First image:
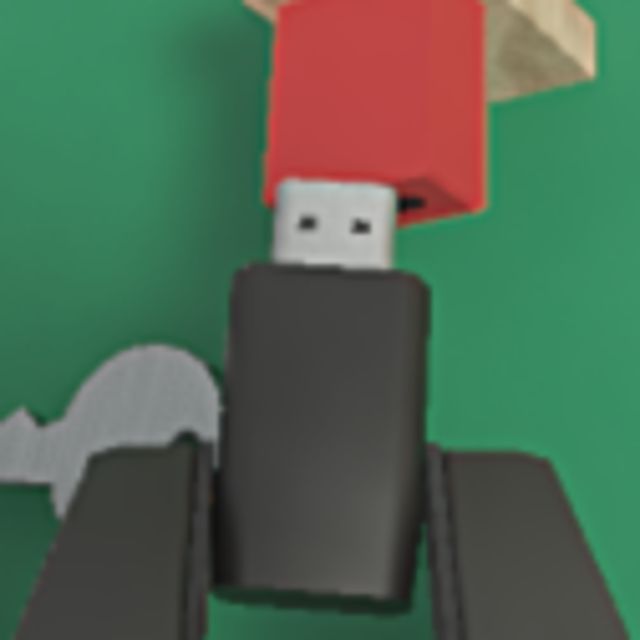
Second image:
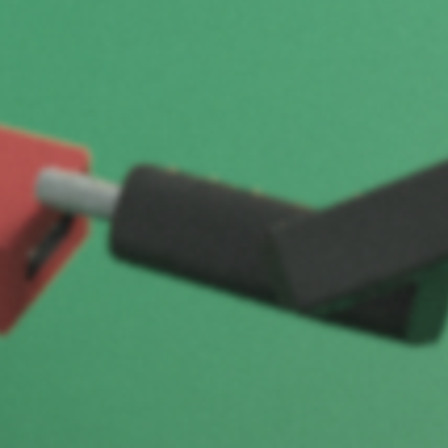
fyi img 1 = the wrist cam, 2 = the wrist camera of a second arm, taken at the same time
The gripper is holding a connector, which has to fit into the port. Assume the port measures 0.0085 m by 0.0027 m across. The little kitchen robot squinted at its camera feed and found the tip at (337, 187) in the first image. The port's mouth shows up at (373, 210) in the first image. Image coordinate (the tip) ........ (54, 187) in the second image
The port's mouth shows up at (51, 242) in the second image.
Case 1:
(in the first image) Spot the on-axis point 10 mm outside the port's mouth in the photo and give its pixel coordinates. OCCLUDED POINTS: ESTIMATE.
(367, 342)
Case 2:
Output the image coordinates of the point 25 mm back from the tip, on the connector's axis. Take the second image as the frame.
(387, 283)
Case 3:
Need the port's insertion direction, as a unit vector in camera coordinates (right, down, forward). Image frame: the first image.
[0.07, -0.89, 0.44]
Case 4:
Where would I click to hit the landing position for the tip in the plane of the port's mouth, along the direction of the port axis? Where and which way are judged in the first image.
(337, 185)
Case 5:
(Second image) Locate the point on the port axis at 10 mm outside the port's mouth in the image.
(178, 279)
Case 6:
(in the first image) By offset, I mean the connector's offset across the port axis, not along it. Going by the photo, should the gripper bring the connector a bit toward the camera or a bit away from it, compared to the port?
A bit away from the camera, 4 mm.
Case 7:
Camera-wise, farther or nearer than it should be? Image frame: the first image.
Nearer
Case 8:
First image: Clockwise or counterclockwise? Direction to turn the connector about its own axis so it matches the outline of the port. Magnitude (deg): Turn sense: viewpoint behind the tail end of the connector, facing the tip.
counterclockwise, 35°
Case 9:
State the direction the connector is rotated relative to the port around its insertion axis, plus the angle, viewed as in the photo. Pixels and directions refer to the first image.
clockwise, 35°
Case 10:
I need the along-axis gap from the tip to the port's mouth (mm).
0 mm
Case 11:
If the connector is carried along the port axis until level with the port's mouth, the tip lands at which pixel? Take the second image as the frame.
(52, 186)
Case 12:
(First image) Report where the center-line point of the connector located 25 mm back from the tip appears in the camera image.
(315, 546)
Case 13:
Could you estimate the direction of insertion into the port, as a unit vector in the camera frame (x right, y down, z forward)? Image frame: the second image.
[-0.91, -0.23, 0.35]
